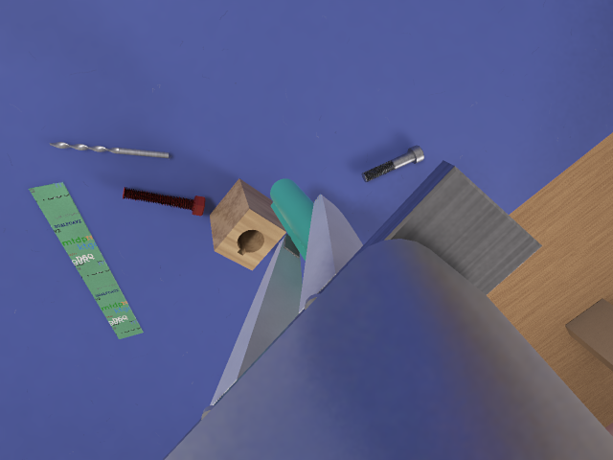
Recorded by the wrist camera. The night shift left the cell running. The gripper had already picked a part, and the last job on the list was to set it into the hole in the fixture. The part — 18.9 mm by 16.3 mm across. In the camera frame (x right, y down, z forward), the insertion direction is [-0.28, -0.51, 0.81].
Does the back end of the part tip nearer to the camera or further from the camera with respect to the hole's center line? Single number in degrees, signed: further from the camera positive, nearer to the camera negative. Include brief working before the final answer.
If it were straight, the part would be seen about 29° from end-on
It's seen about 26° from end-on
Its back end leans 29 - 26 = 3° nearer to the camera, so its tip points further from the camera
Final answer: -3

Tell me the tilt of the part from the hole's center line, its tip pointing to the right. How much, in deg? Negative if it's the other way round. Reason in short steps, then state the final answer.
Tip at (283, 191)
30 mm back along its center line: (300, 212)
If it were straight, that would be at (297, 217)
The difference has a component of 3.7 px to the right
At about 2.01 px/mm, that's 3.7 / 2.01 = 1.8 mm
Its back end leans asin(1.8 / 30) = 3° that way, so its tip points to the left
Final answer: -3

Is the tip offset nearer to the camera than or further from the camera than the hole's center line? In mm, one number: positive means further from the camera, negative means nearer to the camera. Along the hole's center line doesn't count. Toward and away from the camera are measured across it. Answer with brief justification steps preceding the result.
Tip at (283, 191), hole at (250, 241)
Gap along the axis ≈ 3.5 mm
Pushed straight in, it lands at (282, 189)
Its miss has a component of 37.1 px nearer to the camera
Scale that way ≈ 1.46 px/mm
Offset = 37.1 / 1.46 = 25.4 mm
Final answer: -25.4
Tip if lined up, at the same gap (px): (251, 244)
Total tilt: 5 deg
